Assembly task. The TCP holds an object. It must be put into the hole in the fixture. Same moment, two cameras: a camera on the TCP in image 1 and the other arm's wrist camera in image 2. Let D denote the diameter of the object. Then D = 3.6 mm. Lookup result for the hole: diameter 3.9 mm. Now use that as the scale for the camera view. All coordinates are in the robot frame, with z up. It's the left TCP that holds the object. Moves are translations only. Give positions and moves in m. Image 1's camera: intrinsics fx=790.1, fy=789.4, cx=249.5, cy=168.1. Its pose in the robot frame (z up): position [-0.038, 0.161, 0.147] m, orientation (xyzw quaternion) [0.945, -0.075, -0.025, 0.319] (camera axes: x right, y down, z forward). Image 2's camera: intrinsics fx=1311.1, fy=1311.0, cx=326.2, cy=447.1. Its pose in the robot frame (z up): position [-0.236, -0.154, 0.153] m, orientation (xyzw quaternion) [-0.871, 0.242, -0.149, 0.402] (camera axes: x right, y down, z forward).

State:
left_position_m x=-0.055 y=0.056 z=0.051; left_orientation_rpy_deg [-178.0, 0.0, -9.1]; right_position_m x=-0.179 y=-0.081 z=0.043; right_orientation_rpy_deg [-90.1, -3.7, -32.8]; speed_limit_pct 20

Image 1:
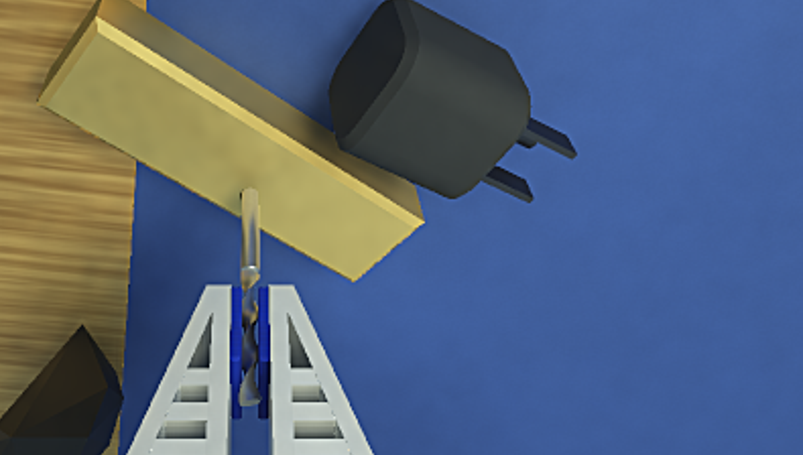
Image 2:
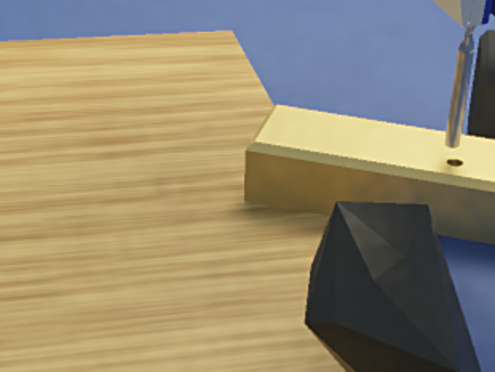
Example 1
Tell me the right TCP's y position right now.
-0.081 m
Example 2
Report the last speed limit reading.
20%
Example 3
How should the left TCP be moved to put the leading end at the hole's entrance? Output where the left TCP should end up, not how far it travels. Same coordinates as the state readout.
x=-0.056 y=0.053 z=0.048
